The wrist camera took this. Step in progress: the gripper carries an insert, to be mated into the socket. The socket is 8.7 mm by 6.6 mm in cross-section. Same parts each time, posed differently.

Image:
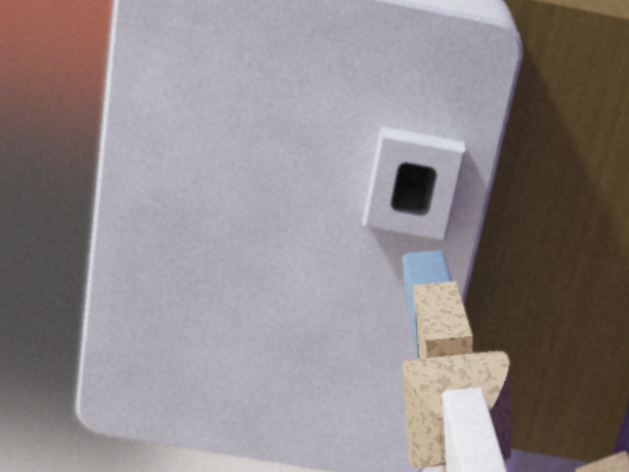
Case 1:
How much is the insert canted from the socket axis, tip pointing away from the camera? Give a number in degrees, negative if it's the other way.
-2
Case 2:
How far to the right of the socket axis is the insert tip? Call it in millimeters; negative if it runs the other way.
1
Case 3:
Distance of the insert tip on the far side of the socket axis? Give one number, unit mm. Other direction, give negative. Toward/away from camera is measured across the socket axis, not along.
-9
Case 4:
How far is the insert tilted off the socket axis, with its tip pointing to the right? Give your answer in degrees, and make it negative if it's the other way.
-4
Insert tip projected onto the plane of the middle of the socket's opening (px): (414, 139)
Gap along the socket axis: 64 mm

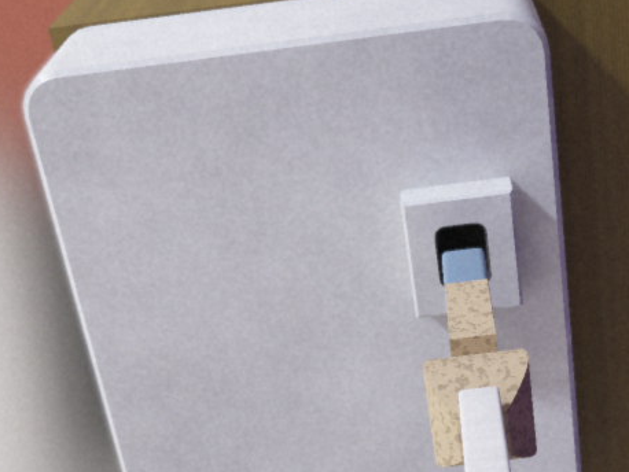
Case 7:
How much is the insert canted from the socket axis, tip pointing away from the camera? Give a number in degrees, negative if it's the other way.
0
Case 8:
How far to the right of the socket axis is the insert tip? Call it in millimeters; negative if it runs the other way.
0
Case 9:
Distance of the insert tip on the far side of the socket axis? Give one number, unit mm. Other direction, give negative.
0
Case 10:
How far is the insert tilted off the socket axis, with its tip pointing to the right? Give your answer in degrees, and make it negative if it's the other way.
0
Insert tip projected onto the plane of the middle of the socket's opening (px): (463, 256)
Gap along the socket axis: 6 mm

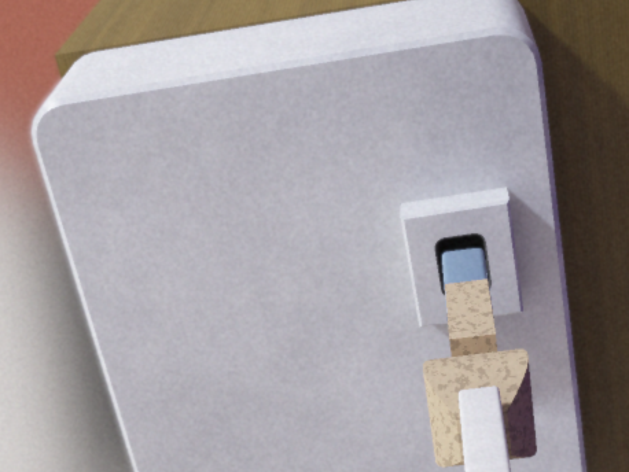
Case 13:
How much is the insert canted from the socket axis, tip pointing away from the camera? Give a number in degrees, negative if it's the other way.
0
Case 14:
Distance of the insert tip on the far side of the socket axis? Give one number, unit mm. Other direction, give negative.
-3
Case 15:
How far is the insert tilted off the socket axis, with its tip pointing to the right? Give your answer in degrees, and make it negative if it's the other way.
0
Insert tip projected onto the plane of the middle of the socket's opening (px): (462, 247)
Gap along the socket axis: 10 mm

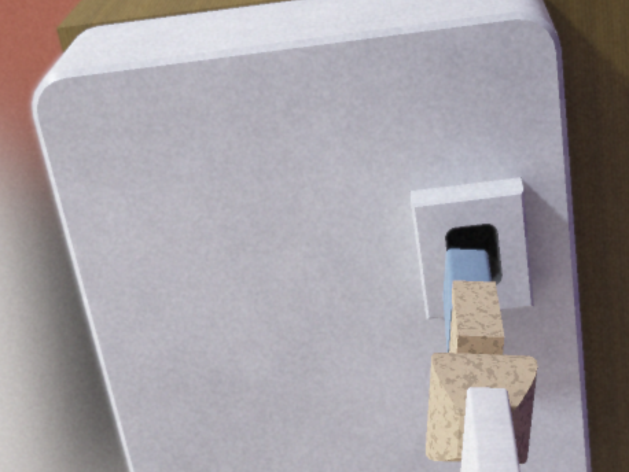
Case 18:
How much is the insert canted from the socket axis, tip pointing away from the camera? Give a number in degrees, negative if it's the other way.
0
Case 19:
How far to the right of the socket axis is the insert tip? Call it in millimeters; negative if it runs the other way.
-1
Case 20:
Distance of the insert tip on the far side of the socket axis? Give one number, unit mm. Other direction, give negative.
0
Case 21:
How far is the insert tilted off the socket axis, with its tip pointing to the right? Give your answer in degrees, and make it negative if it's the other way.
0
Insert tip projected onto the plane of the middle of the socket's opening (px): (463, 259)
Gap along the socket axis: 5 mm

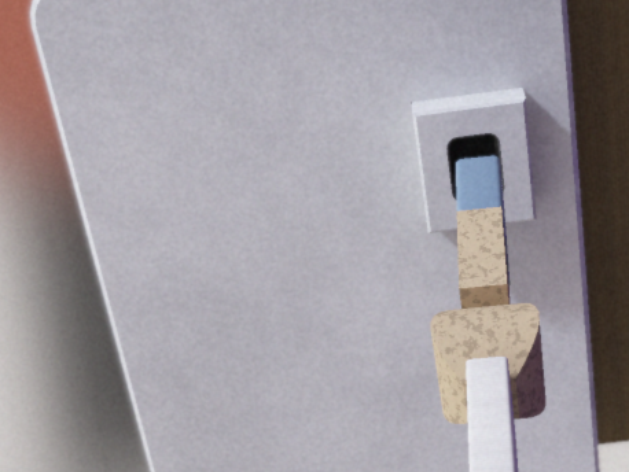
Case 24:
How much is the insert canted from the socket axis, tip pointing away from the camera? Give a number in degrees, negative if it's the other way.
-12
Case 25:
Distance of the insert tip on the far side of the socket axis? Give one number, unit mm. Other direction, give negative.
-2
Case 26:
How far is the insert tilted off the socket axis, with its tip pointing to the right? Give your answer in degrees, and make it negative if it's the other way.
3
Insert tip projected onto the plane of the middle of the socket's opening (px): (475, 152)
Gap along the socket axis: 12 mm
